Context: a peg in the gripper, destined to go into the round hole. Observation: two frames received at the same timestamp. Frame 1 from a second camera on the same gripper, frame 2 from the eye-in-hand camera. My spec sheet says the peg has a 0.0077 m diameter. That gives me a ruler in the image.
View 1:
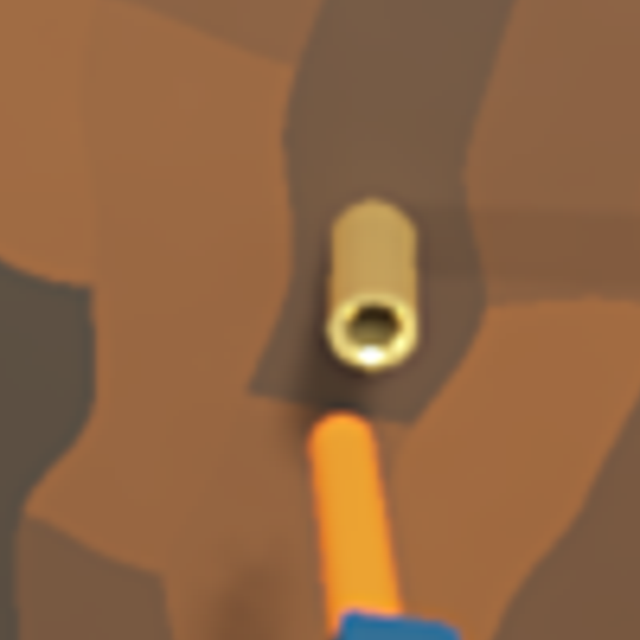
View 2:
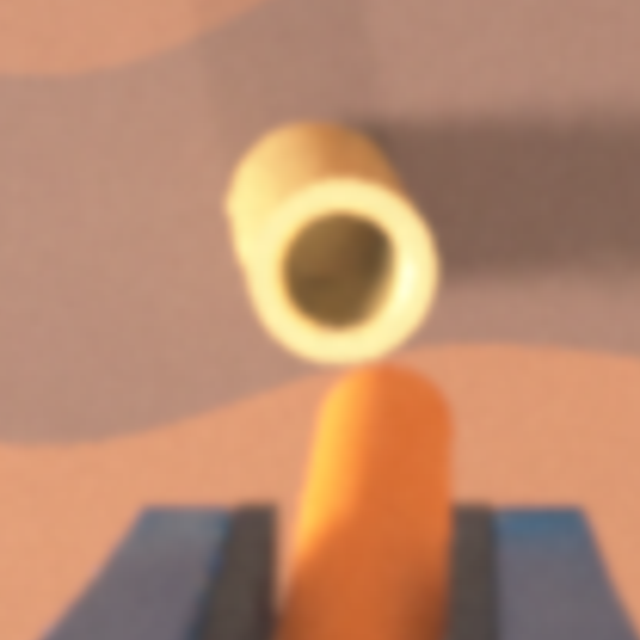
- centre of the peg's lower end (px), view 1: (341, 444)
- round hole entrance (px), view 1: (373, 330)
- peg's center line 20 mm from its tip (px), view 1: (353, 533)
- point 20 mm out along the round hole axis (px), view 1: (375, 416)
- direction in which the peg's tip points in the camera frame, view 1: [0.00, -0.57, 0.82]
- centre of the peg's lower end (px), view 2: (387, 429)
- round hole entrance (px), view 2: (342, 271)
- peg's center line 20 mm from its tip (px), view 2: (379, 498)
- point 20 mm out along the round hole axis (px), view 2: (367, 335)
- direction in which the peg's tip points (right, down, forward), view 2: [0.00, -0.14, 0.99]
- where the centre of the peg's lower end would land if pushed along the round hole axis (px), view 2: (351, 336)
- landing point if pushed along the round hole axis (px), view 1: (342, 328)
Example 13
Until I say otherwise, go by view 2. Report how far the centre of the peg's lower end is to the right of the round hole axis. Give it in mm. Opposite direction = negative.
0.6
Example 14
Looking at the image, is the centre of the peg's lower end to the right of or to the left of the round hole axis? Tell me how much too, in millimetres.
right, 0.6 mm
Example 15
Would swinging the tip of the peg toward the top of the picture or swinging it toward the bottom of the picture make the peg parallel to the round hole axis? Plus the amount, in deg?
up, 3°
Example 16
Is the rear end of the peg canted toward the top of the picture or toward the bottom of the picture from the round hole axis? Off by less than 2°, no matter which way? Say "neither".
up
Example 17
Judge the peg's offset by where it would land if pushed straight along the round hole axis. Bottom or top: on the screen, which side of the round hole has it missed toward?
bottom
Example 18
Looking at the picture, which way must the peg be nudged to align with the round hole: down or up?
Up
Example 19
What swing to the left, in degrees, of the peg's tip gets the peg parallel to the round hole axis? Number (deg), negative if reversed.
6
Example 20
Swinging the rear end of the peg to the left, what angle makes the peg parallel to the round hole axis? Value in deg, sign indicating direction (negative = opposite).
-6
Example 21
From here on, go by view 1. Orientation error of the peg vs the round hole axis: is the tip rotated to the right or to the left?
left
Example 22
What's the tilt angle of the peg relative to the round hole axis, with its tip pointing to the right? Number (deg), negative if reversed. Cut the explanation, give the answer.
-4
